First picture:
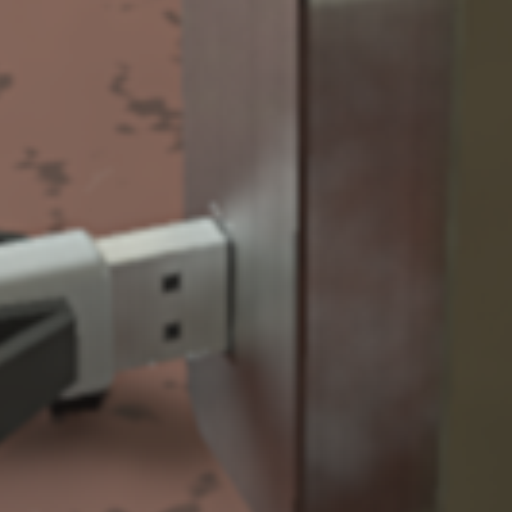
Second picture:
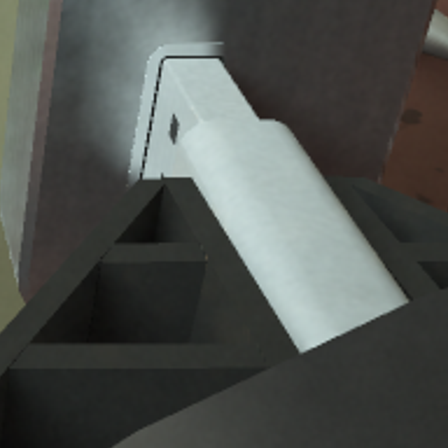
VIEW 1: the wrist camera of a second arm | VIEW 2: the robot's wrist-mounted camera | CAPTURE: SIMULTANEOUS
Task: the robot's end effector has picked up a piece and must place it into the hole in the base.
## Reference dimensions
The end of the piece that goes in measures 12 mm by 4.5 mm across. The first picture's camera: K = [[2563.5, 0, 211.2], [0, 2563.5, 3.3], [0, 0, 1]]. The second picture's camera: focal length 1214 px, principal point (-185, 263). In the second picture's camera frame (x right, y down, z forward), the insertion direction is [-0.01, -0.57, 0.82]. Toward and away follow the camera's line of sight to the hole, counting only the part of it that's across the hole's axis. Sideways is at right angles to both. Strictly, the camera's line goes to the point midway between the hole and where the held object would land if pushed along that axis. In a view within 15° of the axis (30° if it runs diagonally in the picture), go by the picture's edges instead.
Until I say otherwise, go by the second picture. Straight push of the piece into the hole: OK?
Yes. It's lined up and straight, so guide it straight in.
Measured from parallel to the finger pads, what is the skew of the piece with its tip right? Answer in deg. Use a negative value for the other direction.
0
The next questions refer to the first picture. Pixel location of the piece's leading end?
(221, 283)
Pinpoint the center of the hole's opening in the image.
(223, 286)
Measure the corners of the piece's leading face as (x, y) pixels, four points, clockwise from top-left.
(212, 216), (229, 239), (229, 350), (213, 325)
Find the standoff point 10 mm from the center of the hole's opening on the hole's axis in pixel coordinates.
(122, 307)
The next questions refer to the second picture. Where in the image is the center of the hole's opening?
(180, 126)
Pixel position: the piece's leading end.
(178, 124)
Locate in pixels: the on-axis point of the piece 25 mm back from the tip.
(277, 306)
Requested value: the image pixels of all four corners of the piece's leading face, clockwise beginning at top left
(163, 57), (219, 56), (192, 187), (139, 187)
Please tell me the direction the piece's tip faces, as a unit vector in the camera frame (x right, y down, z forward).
[-0.01, -0.57, 0.82]
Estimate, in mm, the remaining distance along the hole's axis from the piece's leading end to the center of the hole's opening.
0.2 mm
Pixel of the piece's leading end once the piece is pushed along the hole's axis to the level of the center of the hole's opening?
(177, 123)
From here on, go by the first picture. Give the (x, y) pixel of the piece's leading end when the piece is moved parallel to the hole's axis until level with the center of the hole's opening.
(222, 283)
